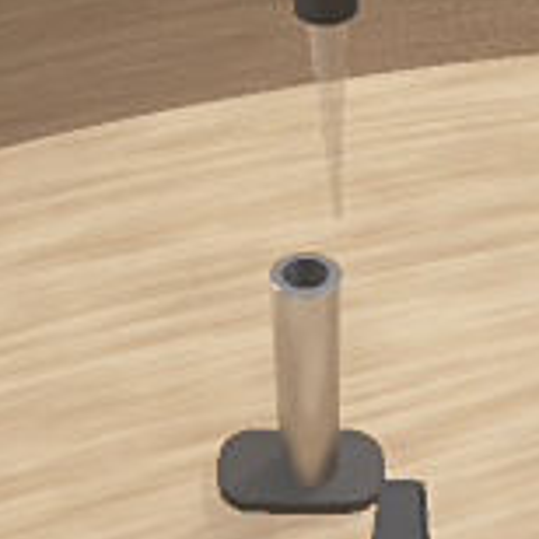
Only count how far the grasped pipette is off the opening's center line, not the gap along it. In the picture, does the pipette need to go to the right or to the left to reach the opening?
It needs to go to the left.
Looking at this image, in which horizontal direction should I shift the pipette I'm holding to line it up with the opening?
To the left.
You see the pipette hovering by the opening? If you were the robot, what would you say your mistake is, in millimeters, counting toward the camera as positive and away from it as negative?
+5 mm
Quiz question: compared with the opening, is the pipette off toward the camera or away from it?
Toward it
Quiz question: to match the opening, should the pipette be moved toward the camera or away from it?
Away from it
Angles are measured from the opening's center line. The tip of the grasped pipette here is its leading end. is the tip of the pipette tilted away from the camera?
yes
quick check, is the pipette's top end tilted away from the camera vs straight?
no
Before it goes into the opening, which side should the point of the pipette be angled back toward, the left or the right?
It should be angled back toward the left.
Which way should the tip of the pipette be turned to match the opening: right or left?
Left
